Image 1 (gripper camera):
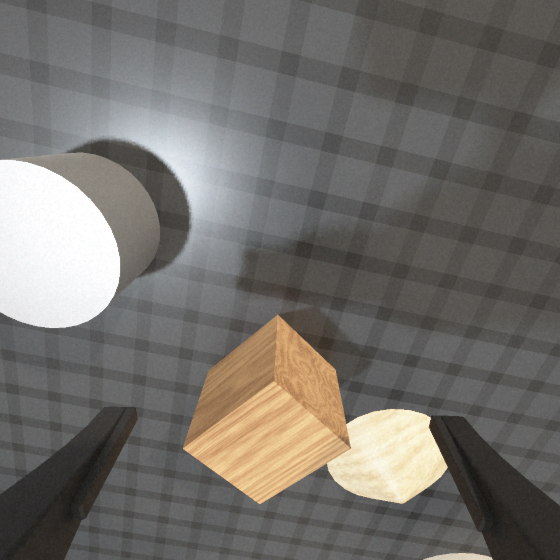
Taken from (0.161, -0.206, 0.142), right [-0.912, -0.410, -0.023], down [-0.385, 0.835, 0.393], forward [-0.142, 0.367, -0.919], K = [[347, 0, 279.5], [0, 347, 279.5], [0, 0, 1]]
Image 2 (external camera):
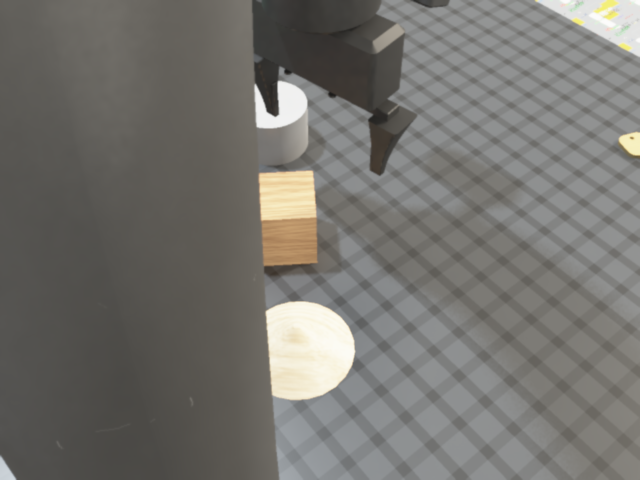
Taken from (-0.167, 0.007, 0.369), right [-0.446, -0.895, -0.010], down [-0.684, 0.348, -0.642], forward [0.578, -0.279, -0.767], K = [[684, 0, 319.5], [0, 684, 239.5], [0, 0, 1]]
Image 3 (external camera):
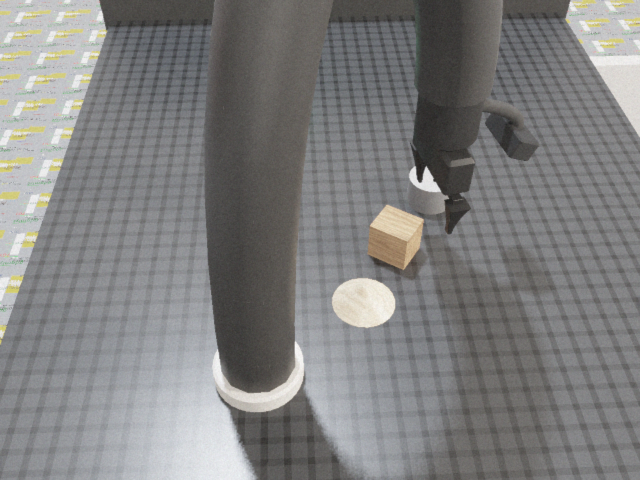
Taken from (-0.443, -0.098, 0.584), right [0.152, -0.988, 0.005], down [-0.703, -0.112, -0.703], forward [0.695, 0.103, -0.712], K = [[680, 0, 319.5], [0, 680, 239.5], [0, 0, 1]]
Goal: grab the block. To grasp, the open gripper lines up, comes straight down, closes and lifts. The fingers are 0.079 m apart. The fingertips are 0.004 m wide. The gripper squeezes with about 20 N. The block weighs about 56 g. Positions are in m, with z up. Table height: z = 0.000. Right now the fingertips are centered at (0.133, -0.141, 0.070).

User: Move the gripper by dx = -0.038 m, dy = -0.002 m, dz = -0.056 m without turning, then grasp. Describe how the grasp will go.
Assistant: A finger hits the block on the way in.

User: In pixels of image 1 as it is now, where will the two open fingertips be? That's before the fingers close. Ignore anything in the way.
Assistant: (275, 342) and (459, 347)

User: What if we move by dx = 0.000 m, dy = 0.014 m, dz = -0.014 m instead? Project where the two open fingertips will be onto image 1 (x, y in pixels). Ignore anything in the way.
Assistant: (144, 408) and (388, 415)

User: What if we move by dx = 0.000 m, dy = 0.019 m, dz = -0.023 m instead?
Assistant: (149, 400) and (373, 407)

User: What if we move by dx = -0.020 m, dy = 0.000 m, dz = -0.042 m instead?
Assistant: (230, 349) and (433, 354)

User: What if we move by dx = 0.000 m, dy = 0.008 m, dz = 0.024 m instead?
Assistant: (83, 521) and (451, 532)

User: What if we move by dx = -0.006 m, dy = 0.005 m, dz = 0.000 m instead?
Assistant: (153, 431) and (437, 439)

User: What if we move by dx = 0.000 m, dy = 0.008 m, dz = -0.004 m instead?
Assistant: (135, 421) and (409, 429)

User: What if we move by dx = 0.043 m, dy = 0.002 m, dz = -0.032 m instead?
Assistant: (52, 305) and (283, 311)
